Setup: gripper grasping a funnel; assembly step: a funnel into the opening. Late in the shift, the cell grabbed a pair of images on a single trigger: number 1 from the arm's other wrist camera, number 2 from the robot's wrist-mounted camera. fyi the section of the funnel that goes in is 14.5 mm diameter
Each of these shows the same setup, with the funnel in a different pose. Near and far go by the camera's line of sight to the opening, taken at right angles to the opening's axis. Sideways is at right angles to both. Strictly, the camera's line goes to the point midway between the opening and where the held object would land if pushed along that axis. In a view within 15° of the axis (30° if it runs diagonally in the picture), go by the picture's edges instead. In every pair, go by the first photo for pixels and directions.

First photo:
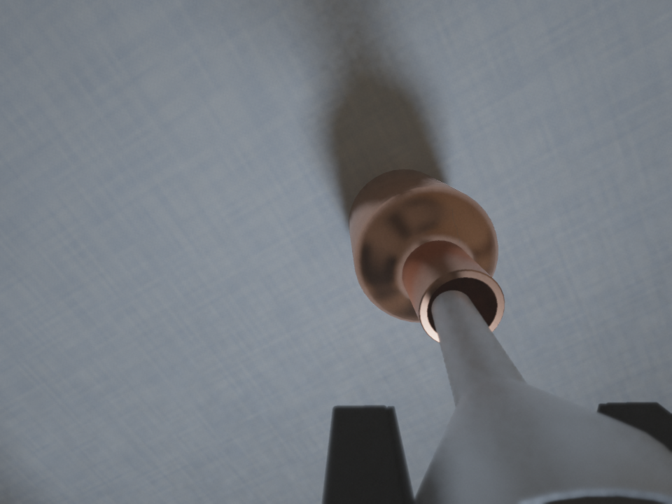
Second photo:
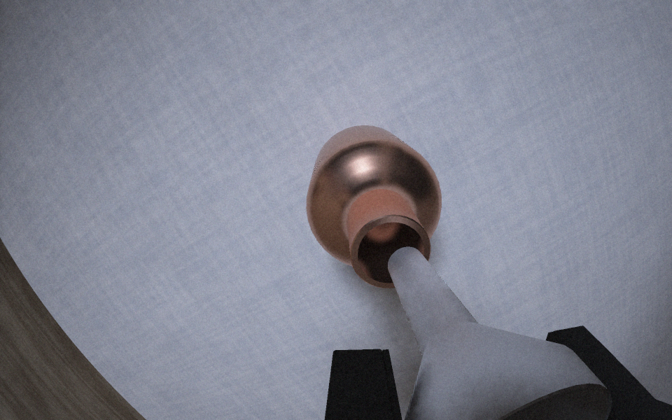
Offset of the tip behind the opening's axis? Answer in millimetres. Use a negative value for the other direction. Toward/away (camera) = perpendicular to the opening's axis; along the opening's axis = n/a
-4.1
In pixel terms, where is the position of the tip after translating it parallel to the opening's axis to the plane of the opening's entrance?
(448, 303)
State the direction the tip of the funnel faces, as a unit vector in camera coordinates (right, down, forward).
[0.08, -0.31, 0.95]

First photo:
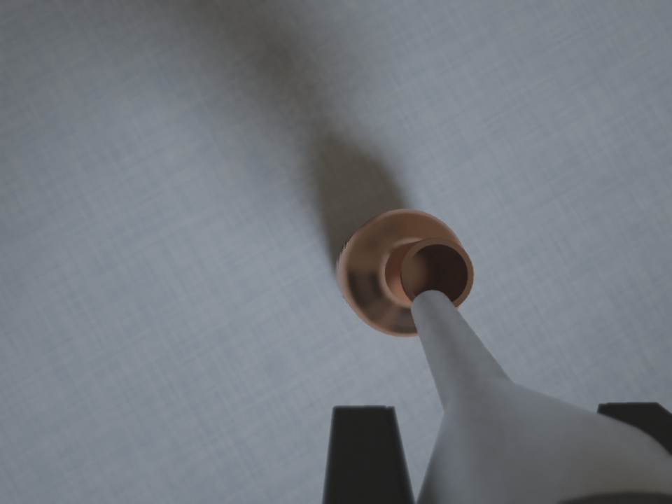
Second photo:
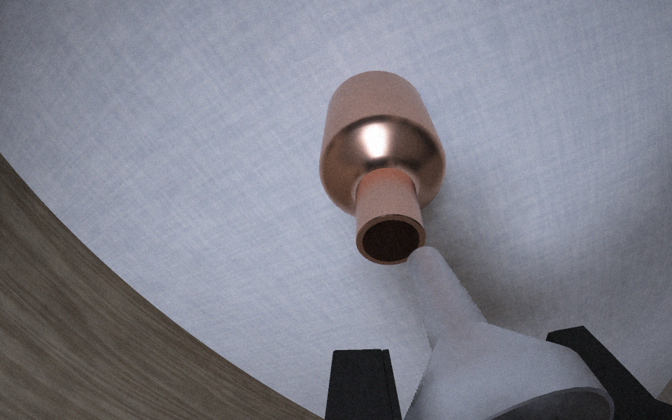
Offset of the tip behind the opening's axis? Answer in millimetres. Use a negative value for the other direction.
-6.2
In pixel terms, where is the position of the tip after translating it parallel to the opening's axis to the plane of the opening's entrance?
(414, 302)
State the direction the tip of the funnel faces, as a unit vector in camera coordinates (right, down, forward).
[0.00, -0.32, 0.95]

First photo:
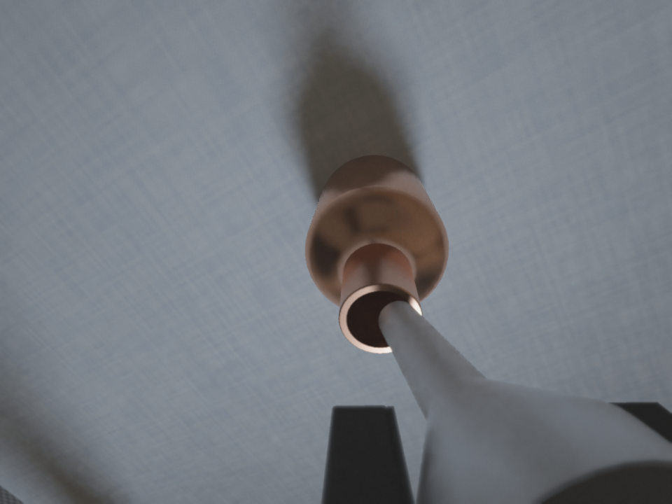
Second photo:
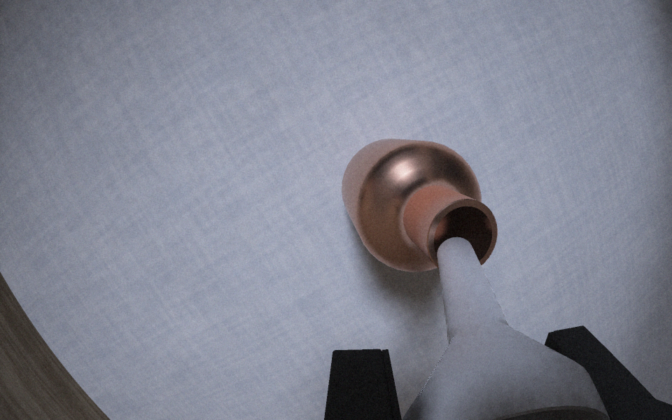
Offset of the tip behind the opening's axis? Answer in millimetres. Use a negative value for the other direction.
-2.9
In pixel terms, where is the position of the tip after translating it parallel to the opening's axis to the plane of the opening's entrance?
(396, 311)
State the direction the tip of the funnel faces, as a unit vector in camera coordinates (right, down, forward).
[-0.15, -0.24, 0.96]

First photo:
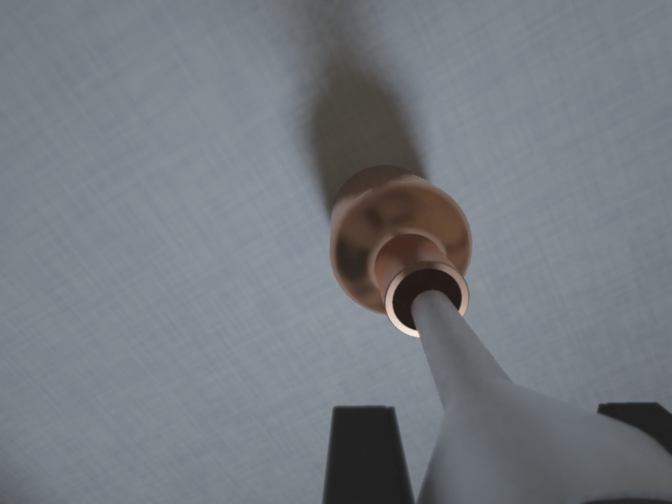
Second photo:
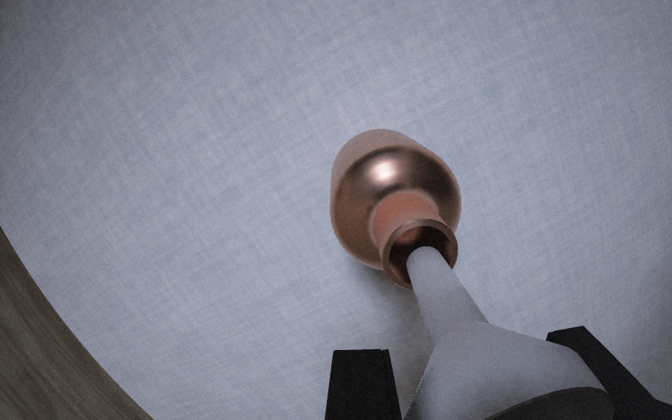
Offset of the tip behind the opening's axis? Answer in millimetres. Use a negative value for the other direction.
0.0
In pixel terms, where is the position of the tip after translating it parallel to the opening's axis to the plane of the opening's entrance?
(426, 301)
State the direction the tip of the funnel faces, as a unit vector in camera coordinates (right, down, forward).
[0.00, -0.32, 0.95]

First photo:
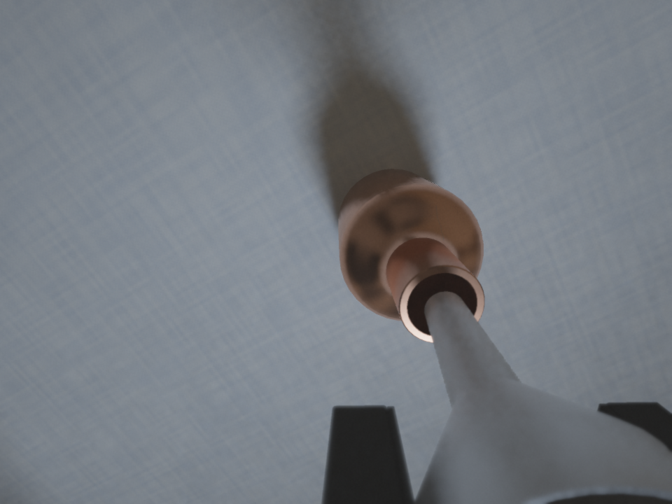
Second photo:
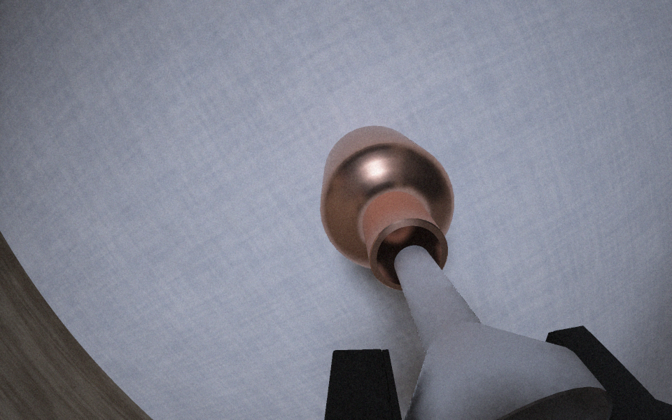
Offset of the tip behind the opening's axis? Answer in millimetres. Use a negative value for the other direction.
-0.4
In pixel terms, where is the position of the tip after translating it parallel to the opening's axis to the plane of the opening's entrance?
(441, 304)
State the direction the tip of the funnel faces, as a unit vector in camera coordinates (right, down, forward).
[0.05, -0.31, 0.95]
